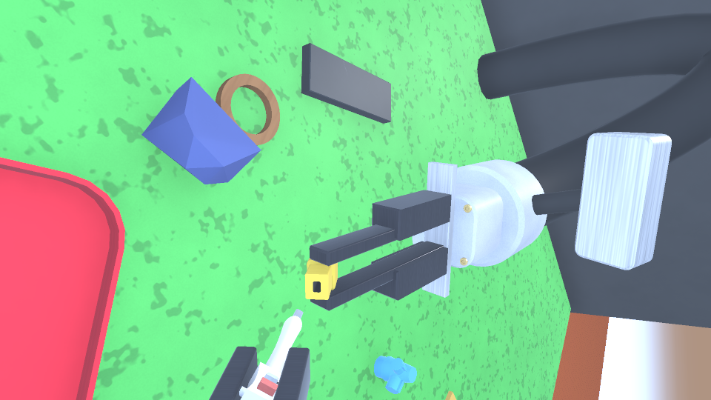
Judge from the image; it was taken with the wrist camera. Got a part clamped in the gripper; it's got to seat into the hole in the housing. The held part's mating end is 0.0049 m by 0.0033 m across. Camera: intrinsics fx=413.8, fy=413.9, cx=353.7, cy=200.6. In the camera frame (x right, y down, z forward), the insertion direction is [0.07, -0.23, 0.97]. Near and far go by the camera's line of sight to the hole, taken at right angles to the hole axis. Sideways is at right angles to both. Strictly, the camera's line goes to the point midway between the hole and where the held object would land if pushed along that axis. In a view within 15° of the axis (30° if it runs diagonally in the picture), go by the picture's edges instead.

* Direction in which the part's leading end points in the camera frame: [0.07, -0.19, 0.98]
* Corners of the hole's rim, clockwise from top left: (312, 281), (320, 281), (320, 292), (312, 292)
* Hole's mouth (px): (316, 286)
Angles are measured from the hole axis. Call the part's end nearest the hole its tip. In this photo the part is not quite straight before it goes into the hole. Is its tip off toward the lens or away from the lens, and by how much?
Away from the lens, 2°
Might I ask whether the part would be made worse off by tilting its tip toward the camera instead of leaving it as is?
No
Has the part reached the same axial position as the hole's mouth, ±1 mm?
No
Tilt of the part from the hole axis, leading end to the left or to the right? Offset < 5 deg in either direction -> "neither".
neither
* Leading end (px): (297, 314)
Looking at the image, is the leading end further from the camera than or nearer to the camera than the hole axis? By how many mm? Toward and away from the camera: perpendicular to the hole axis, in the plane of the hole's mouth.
9.2 mm further
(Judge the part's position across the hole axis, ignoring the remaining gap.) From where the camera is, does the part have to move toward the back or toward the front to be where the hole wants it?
front
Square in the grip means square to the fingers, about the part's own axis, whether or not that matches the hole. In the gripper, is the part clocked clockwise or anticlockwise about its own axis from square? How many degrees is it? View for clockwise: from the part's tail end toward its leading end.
29 deg clockwise
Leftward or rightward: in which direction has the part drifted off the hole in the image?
Leftward
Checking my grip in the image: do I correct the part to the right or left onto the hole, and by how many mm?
Right, 3.3 mm
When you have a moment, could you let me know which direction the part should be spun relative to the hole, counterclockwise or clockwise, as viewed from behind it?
Counterclockwise
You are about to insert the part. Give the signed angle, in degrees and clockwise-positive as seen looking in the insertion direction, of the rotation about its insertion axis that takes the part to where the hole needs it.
-29°
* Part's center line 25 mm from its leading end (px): (283, 346)
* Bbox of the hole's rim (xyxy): [312, 281, 320, 292]
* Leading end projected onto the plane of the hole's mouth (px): (302, 302)
